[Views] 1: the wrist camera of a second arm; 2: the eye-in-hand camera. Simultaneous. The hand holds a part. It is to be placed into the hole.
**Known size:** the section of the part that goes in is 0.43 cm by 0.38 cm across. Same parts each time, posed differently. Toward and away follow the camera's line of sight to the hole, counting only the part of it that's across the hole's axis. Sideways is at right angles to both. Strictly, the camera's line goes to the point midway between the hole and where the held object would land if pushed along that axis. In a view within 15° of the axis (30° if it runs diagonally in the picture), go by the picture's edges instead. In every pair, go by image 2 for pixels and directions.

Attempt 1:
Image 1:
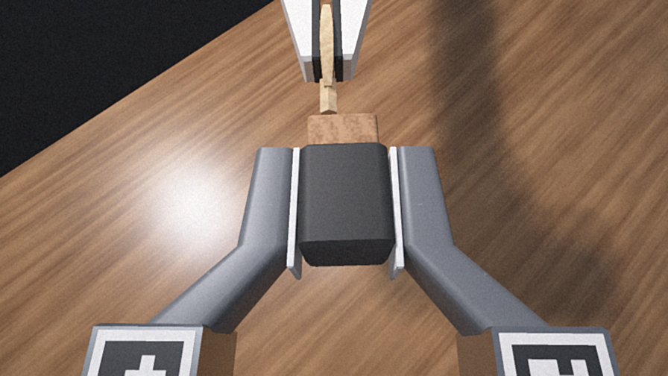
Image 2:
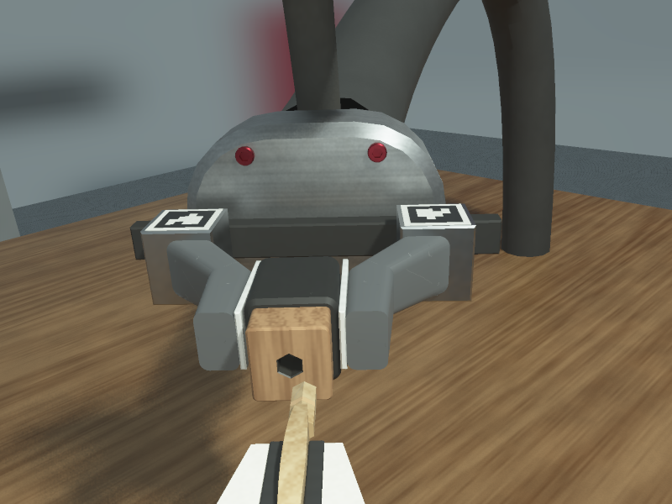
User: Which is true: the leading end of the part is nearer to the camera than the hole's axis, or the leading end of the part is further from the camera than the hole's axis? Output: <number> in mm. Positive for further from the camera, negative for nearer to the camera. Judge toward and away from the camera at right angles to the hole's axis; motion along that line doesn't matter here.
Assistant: 0.7
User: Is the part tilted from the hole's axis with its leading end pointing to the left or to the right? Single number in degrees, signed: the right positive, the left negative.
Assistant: 0
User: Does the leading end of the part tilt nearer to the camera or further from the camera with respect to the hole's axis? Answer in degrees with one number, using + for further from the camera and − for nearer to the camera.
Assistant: 0
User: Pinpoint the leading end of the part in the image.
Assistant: (304, 392)
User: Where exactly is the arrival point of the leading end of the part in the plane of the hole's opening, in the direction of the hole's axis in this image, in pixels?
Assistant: (306, 371)

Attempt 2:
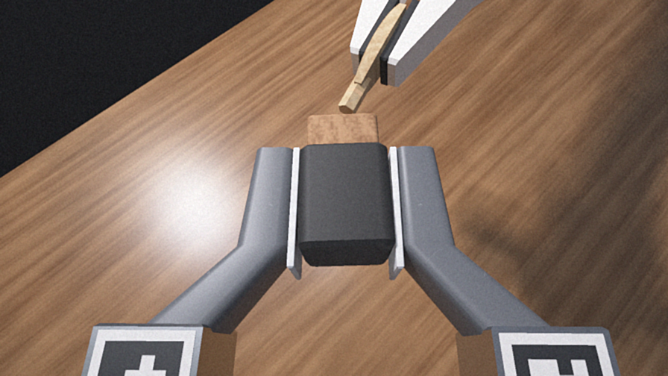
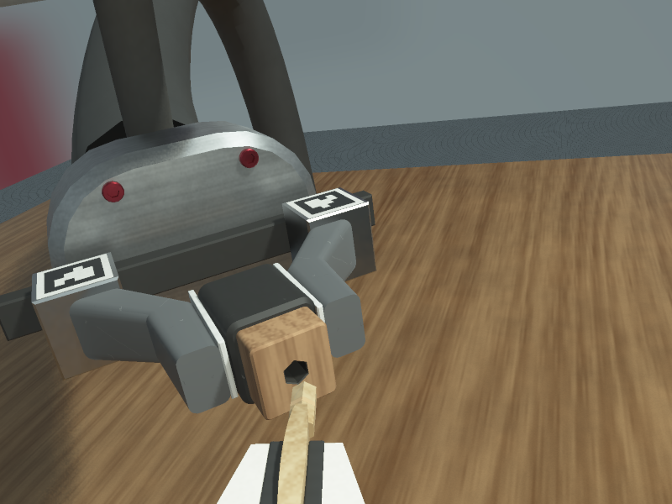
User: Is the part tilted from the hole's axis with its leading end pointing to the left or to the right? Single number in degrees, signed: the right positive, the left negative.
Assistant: 25
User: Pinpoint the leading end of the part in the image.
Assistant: (304, 392)
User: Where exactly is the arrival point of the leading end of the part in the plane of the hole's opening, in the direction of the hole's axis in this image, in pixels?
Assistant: (290, 374)
